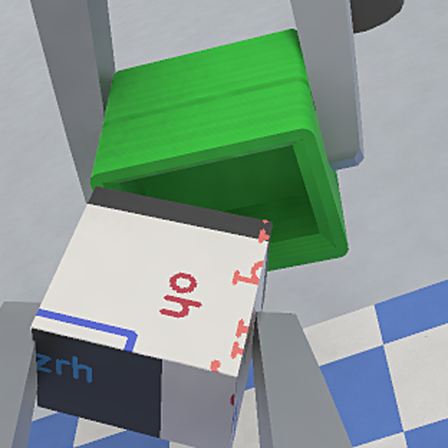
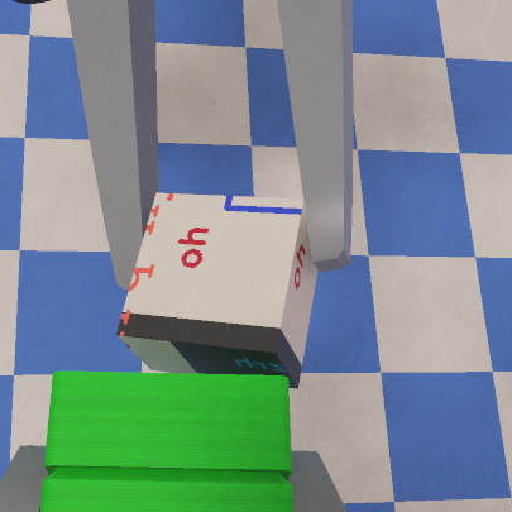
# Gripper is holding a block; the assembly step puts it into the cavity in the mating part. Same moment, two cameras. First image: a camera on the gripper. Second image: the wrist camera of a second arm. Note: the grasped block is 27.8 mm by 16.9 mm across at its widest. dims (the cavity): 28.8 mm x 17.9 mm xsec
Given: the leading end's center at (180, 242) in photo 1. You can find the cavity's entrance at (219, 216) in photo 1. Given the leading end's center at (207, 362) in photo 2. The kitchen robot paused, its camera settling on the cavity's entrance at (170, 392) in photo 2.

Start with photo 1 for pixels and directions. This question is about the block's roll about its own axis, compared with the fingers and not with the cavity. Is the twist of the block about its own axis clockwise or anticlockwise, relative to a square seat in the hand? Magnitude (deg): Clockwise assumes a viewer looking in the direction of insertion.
Anticlockwise, 0.6°
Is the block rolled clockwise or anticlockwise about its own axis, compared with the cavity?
Clockwise
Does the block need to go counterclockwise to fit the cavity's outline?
Yes
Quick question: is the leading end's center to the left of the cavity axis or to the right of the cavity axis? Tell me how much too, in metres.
Left, 0.006 m
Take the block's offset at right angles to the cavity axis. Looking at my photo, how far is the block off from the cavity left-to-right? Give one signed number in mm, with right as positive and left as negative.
-6 mm
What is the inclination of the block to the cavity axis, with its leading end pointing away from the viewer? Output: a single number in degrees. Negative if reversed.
-6.0
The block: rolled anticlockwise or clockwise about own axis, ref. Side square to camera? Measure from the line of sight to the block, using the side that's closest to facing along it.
Anticlockwise
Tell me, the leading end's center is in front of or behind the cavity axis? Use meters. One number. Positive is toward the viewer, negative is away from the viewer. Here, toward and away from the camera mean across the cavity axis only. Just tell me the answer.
-0.002
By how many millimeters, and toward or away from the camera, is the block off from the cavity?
2 mm away from the camera.
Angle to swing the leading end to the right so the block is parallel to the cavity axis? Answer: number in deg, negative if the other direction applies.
-10.7
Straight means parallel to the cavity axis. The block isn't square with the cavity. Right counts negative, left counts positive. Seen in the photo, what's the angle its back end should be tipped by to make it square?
-10.7°
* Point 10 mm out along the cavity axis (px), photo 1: (218, 258)
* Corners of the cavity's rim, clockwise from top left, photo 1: (117, 190), (293, 152), (321, 241), (152, 274)
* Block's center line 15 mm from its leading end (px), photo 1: (156, 317)
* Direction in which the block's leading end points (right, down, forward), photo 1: [0.27, -0.50, 0.82]
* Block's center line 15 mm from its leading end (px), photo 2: (225, 281)
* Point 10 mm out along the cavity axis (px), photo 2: (172, 333)
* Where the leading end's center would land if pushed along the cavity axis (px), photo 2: (207, 392)
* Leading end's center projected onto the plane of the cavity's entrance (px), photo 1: (182, 221)
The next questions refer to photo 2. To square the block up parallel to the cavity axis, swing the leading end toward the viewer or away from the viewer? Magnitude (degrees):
Away, 2.3°
